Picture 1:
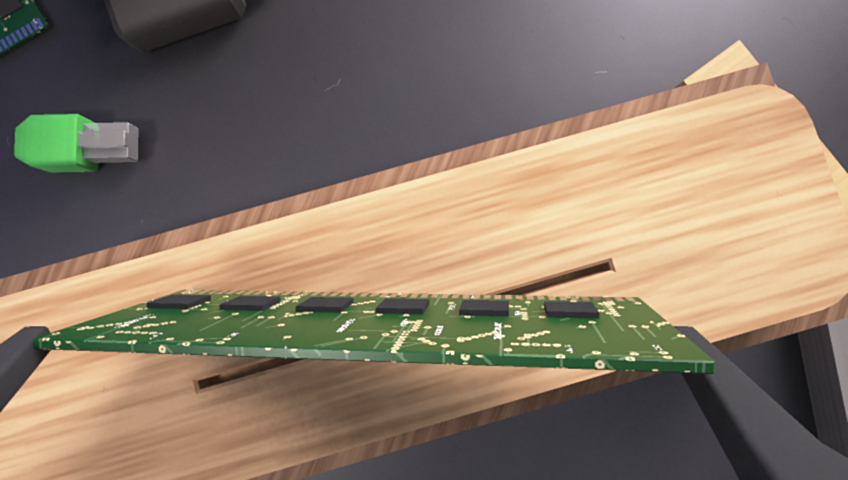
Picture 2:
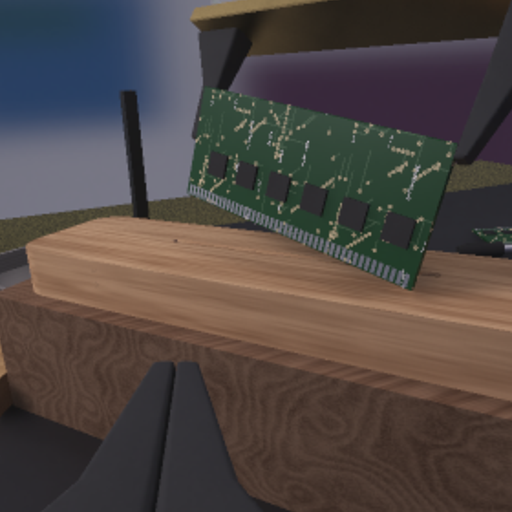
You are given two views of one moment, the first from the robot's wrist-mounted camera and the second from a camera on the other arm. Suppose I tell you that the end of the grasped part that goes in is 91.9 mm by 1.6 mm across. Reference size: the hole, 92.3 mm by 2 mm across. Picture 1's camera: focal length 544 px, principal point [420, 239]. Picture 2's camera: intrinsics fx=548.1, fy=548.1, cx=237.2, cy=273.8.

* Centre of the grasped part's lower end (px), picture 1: [396, 296]
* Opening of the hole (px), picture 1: [406, 325]
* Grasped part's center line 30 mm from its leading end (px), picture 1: [355, 338]
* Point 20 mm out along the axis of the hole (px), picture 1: [403, 333]
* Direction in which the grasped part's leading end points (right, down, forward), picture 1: [0.15, -0.10, 0.98]
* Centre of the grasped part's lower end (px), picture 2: [280, 234]
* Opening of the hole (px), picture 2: [290, 255]
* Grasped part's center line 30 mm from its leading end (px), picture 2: [303, 136]
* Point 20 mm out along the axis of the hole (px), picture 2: [289, 194]
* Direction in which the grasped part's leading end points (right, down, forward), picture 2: [-0.19, 0.93, 0.33]
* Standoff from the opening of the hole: 9.0 mm
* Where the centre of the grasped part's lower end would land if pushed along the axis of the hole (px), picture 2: [281, 261]
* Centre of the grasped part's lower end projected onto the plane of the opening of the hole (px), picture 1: [398, 296]
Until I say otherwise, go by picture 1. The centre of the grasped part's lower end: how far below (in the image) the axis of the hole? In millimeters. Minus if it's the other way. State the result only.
-6.2
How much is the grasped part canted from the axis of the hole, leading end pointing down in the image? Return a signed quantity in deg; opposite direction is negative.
-10.4
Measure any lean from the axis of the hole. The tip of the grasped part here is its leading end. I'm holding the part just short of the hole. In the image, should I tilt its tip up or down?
Down
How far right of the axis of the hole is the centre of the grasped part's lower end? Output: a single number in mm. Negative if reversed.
-1.7
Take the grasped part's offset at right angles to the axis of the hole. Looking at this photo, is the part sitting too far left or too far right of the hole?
It's sitting too far left.
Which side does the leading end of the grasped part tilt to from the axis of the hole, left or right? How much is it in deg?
Right, 8.8 degrees
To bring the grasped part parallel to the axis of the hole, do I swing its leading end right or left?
Left
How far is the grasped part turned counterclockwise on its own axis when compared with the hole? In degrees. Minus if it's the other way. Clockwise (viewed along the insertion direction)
-16.0
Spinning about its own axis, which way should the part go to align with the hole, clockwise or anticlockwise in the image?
It should go anticlockwise.
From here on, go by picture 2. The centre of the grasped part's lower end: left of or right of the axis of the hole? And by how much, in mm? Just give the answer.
Left, 2.9 mm
